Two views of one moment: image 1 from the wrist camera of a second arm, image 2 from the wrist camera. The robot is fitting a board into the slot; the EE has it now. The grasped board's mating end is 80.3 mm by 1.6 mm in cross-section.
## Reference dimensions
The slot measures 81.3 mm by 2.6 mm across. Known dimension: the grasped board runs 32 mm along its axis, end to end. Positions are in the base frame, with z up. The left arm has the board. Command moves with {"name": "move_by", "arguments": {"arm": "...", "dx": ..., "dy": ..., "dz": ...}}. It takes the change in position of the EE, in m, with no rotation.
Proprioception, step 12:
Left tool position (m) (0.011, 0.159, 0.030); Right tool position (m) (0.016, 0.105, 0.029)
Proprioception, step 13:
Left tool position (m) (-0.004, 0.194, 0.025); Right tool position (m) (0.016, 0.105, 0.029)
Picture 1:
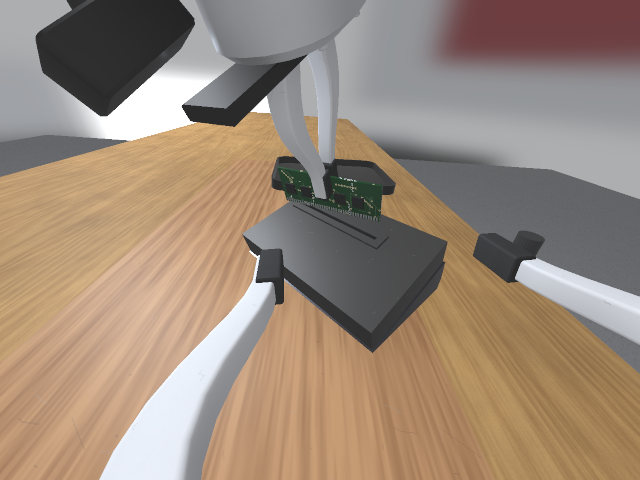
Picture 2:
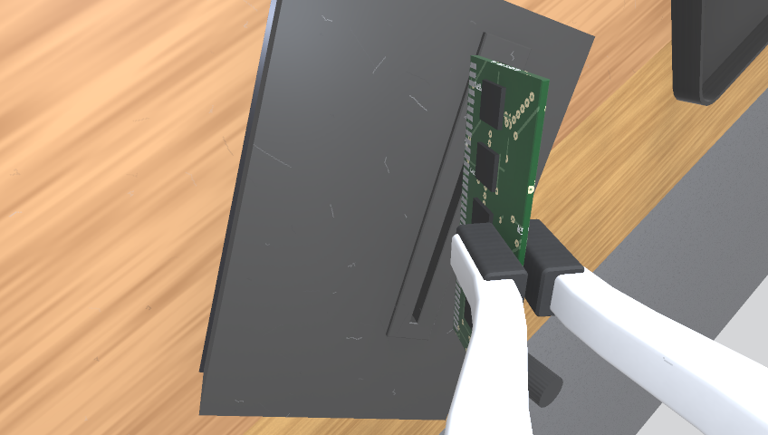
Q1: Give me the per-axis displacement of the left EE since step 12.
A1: (-0.015, 0.035, -0.005)

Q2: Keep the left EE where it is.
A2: {"name": "move_by", "arguments": {"arm": "left", "dx": 0.000, "dy": 0.000, "dz": 0.000}}
